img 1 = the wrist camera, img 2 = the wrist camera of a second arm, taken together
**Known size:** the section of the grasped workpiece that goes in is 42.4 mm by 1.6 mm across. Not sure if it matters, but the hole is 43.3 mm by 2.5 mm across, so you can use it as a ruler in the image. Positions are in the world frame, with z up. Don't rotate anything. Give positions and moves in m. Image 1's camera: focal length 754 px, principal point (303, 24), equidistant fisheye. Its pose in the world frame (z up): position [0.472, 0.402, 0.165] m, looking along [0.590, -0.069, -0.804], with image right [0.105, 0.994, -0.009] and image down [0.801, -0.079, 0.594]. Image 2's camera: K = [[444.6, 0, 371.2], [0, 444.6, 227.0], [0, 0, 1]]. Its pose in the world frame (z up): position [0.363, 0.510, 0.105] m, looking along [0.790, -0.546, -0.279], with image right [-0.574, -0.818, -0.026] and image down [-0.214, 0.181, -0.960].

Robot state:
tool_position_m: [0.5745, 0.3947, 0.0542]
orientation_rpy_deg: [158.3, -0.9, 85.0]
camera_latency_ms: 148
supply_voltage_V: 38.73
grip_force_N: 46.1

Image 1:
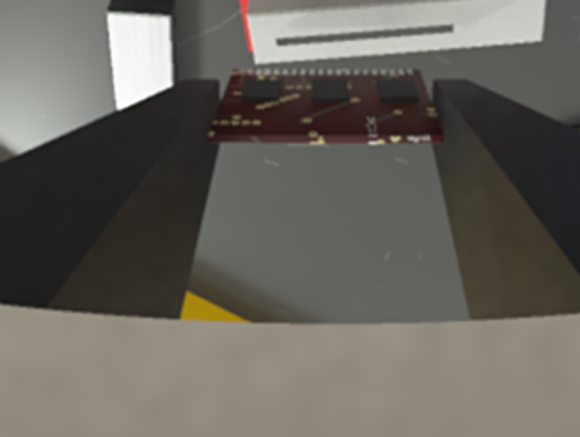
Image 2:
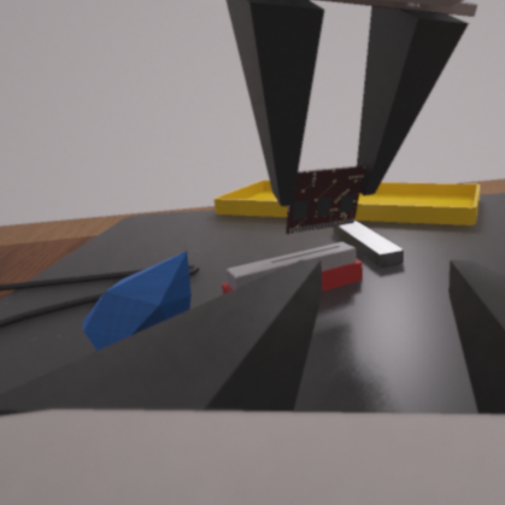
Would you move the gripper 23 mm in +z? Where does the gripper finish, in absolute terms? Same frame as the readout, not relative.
[0.5745, 0.3947, 0.0772]

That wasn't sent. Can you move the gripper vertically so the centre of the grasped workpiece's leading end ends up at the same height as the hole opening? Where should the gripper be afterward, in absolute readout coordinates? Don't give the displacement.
[0.5745, 0.3947, 0.0405]
